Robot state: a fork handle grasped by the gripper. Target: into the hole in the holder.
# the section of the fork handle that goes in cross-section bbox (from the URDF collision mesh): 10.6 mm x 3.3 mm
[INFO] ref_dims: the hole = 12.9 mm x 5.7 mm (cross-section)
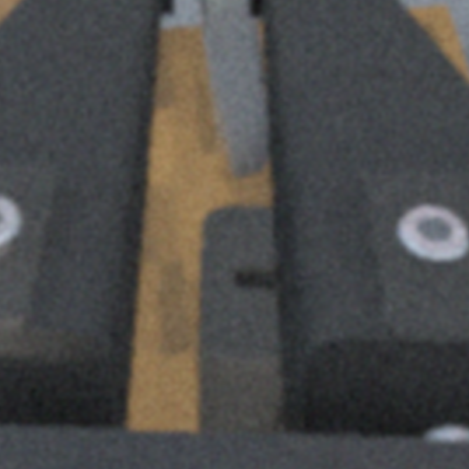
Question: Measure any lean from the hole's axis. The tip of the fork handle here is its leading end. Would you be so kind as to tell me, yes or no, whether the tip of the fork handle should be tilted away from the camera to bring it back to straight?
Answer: No
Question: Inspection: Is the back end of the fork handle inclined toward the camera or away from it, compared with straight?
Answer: The back end is inclined 2° toward the camera.
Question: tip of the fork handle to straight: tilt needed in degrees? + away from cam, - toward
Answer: -2°
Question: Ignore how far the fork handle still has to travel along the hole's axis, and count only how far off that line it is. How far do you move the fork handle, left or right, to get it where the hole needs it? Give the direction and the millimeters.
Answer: 3.9 mm right
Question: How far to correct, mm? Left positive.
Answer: -3.9 mm
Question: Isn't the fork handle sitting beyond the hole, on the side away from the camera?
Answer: No
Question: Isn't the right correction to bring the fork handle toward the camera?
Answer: No
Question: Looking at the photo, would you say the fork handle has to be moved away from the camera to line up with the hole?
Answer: Yes
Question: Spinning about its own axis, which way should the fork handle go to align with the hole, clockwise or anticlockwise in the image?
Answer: It should go clockwise.
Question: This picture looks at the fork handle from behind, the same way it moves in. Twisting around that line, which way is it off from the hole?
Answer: Counterclockwise.
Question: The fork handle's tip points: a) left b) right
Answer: b
